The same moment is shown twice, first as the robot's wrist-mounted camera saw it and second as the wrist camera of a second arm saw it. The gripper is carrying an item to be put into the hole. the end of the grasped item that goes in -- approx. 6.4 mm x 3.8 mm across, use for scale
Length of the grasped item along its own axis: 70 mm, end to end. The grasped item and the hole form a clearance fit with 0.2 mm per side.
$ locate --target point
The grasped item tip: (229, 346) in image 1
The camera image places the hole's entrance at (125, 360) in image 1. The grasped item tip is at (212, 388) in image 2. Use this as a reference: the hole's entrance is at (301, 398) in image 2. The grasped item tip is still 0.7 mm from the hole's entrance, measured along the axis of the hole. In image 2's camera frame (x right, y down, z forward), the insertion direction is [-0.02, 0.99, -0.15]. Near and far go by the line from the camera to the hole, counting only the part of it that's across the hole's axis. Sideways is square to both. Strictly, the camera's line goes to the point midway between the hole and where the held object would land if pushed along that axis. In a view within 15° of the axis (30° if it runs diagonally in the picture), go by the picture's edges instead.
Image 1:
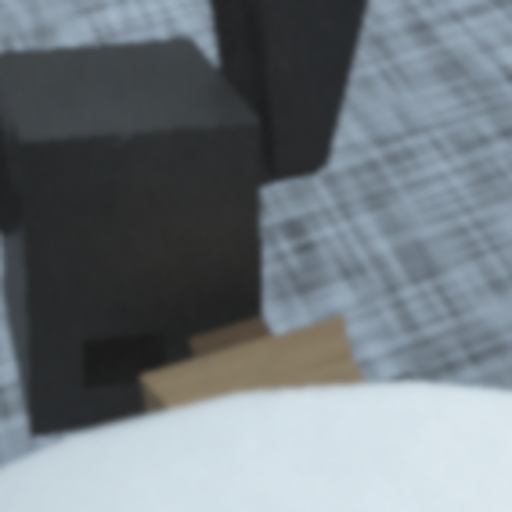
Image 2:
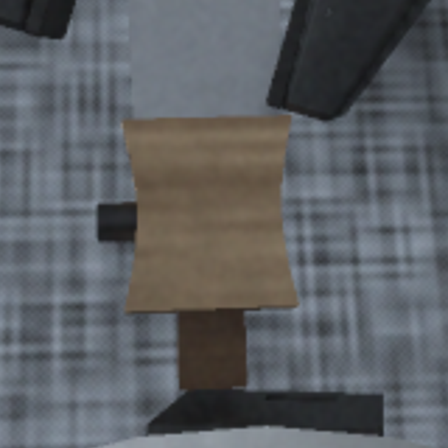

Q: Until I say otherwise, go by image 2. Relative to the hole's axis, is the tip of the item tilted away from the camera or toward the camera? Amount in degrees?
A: 6 degrees toward
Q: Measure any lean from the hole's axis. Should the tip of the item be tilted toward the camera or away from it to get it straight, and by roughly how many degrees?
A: Away from the camera, 6°
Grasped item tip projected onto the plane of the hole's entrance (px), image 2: (212, 396)
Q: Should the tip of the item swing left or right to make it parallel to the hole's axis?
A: Left
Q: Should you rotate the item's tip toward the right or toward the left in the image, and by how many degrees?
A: Toward the left, 3°
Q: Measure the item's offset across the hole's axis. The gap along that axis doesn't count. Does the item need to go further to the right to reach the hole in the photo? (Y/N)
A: Y
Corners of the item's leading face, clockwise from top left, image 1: (187, 337), (262, 315), (270, 355), (195, 378)
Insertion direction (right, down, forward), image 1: [-0.27, -0.09, 0.96]
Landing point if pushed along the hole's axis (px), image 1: (227, 343)
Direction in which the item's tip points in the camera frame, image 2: [0.03, 0.97, -0.24]
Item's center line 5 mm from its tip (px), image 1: (244, 374)
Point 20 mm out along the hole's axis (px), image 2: (304, 187)
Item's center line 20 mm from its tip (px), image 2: (207, 180)
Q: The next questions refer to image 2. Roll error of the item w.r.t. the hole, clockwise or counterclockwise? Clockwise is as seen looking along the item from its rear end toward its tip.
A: Counterclockwise
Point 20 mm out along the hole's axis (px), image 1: (160, 461)
